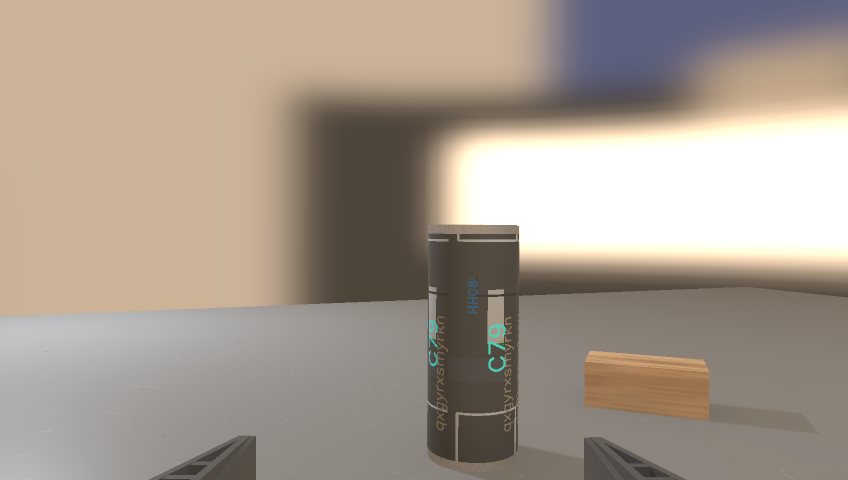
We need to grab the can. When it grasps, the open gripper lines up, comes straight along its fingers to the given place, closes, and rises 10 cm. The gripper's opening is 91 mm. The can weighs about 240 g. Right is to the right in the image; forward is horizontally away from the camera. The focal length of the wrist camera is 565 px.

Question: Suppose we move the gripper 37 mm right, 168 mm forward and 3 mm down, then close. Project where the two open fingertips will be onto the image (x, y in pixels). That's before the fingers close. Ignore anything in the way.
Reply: (406, 346) and (564, 347)

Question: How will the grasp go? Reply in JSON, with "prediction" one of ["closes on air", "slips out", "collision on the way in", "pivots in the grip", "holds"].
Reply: {"prediction": "holds"}
